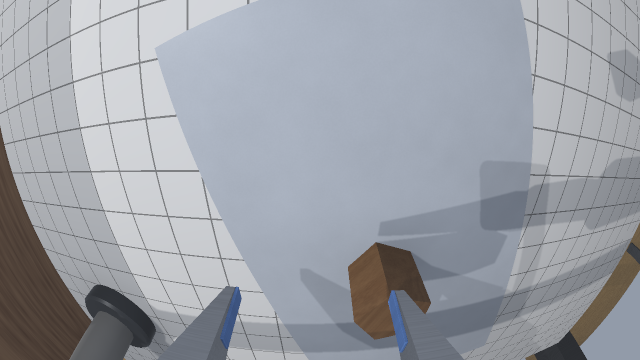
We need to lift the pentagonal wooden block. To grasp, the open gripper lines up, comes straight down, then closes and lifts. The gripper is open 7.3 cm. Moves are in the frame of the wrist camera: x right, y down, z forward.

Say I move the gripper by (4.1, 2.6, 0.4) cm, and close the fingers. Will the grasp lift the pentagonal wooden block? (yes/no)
no

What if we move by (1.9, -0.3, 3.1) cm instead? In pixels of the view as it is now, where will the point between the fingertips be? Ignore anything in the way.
(348, 270)

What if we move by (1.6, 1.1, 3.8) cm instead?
(342, 287)

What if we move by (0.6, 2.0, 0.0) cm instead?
(326, 330)

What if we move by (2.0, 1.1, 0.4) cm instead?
(355, 311)

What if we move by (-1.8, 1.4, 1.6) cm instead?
(283, 306)

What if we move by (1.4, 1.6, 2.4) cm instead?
(340, 304)

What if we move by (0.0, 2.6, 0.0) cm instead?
(315, 341)
